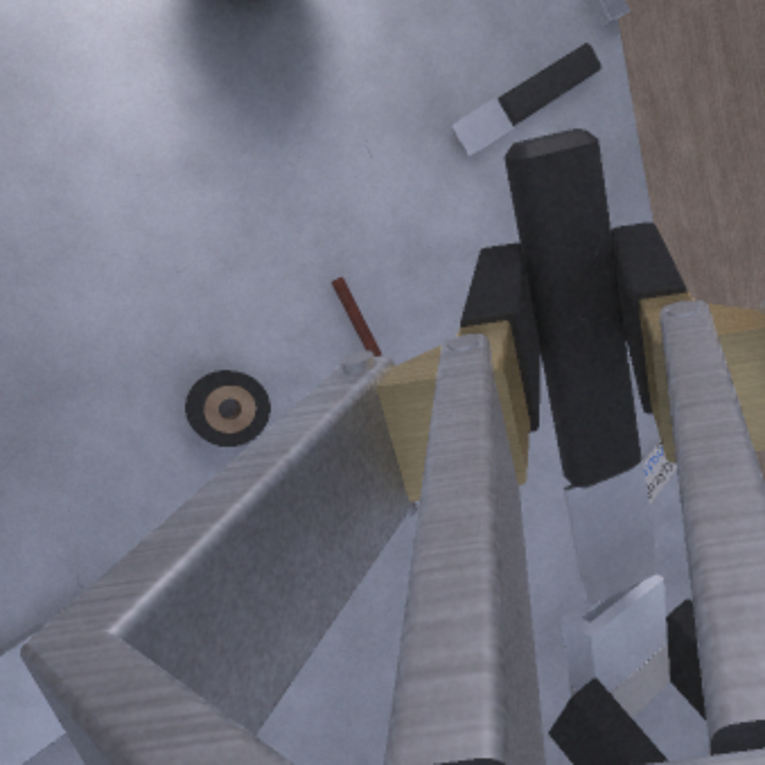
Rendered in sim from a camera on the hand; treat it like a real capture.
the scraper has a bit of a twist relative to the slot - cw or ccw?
cw

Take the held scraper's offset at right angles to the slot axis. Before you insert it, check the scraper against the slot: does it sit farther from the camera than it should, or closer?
Closer

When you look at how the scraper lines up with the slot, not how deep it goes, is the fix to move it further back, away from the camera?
Yes

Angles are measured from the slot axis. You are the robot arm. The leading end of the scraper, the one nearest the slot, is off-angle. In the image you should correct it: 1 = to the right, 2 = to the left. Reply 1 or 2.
2

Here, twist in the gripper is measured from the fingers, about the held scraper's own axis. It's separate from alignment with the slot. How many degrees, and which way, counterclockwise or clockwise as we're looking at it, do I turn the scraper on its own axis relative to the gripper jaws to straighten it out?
25 degrees clockwise

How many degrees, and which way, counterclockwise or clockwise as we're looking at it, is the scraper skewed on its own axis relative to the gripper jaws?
25 degrees counterclockwise

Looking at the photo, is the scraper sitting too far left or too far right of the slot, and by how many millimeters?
Too far right, 2.3 mm

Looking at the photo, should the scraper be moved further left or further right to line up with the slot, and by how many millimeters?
Further left, 2.3 mm

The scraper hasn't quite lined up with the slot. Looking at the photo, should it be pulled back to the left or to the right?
It should be pulled back to the left.

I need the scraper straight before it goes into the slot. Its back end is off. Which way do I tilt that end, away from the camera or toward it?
Away from the camera.

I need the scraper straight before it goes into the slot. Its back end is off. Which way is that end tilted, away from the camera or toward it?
Toward the camera.
